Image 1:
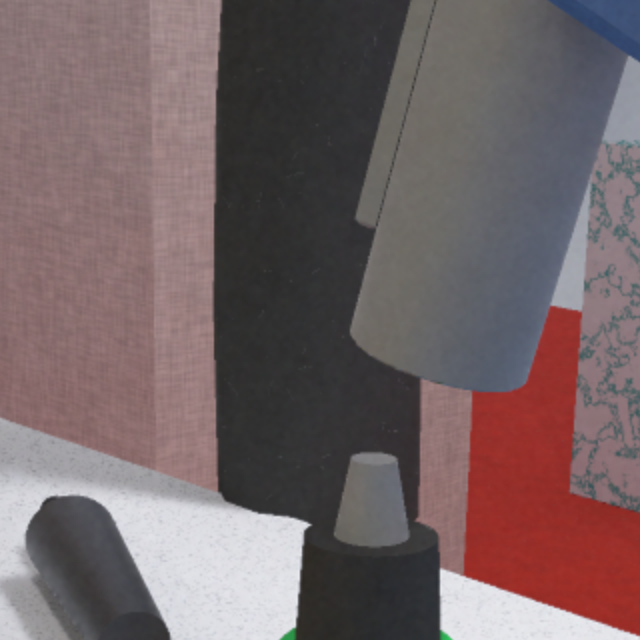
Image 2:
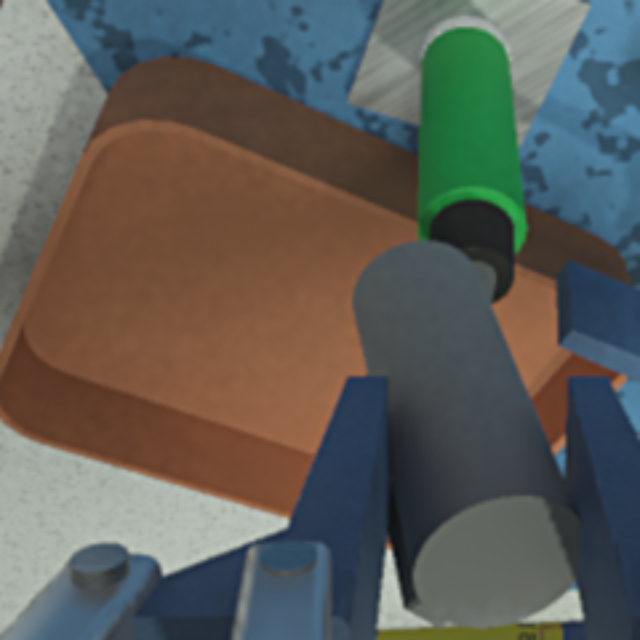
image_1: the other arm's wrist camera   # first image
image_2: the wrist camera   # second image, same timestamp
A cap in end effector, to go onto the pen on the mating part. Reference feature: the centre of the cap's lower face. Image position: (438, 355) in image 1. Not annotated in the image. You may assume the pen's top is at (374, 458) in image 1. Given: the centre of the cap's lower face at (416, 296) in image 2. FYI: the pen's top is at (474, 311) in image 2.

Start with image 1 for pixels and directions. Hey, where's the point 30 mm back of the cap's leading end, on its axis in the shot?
(517, 82)
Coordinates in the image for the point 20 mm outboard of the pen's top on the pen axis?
(380, 261)
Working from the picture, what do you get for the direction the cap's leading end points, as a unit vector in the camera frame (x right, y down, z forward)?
[-0.29, 0.88, 0.37]
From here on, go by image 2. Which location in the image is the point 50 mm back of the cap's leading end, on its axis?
(492, 531)
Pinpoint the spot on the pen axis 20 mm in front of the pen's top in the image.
(478, 402)
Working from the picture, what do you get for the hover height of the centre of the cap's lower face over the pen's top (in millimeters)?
8.3 mm
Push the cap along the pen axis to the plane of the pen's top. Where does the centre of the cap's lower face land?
(417, 260)
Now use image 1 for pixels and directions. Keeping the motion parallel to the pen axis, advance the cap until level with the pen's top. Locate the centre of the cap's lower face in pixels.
(435, 430)
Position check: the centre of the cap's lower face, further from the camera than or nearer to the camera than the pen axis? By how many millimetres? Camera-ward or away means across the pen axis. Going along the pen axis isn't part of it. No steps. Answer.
further, 12.9 mm
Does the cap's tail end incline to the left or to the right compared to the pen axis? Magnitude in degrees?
right, 13°
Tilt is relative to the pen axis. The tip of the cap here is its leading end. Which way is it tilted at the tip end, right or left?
left
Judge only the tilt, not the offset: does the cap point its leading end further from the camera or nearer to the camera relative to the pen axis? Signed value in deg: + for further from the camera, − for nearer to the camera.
6
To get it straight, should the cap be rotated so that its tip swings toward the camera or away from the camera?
Toward the camera
